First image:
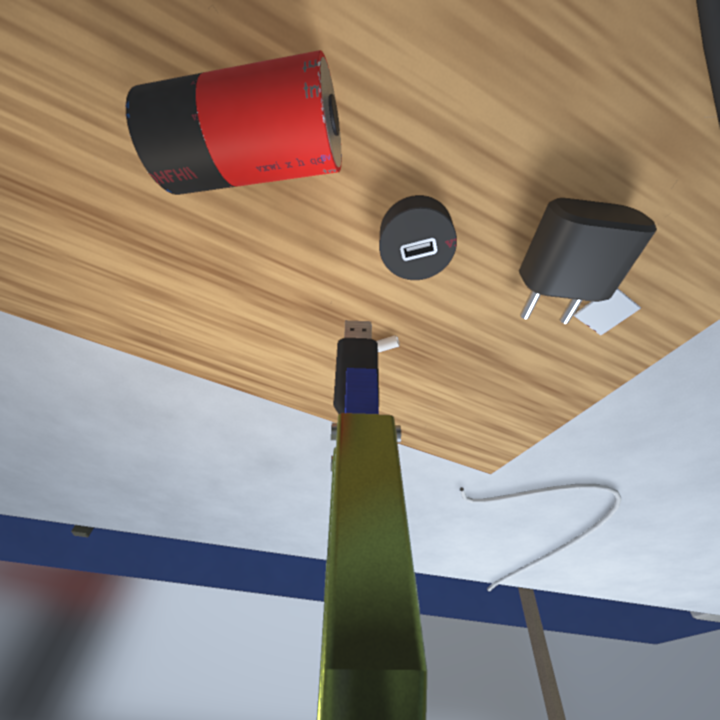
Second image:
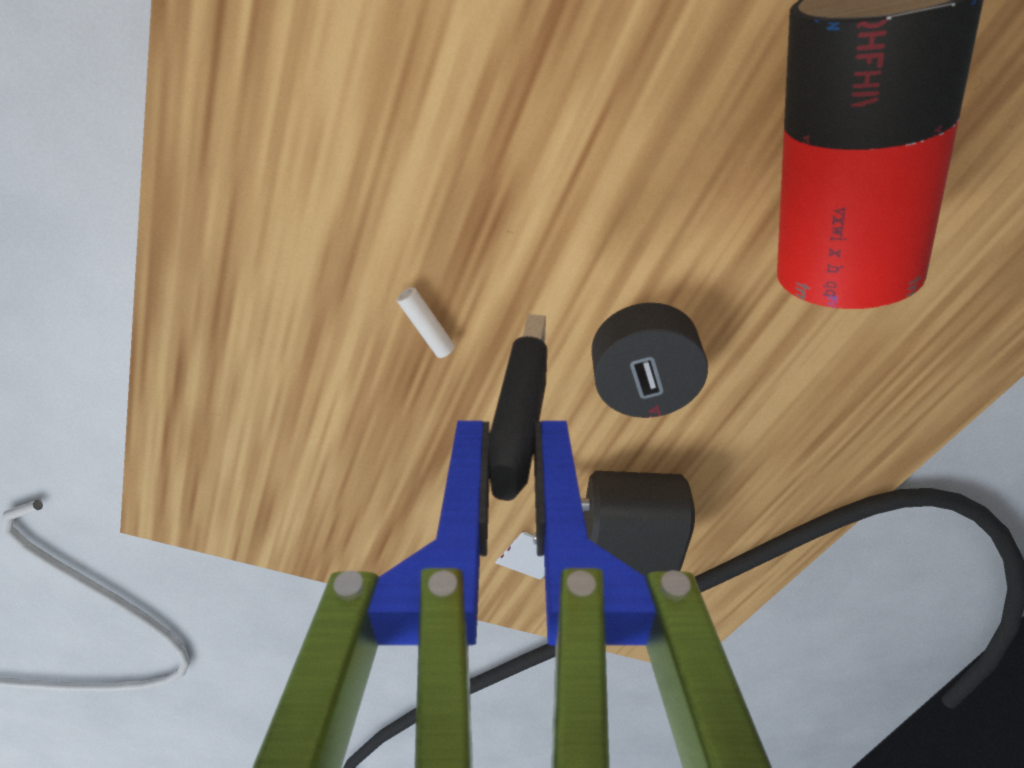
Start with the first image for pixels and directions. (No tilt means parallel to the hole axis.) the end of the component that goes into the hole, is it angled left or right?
left
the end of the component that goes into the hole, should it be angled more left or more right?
right
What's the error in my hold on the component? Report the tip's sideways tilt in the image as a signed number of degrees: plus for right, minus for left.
-2°
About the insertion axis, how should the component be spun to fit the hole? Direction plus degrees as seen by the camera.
CCW 20°
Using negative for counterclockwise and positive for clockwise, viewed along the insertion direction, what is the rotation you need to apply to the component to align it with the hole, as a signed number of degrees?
-20°
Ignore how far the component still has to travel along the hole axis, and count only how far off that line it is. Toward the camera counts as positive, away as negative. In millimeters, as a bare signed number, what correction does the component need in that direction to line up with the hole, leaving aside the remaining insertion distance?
29
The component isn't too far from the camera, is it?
Yes, it is.
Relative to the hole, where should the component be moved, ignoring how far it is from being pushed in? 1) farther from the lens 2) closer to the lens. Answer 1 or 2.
2
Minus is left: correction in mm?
26 mm
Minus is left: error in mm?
-26 mm
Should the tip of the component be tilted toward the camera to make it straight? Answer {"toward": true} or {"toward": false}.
{"toward": false}
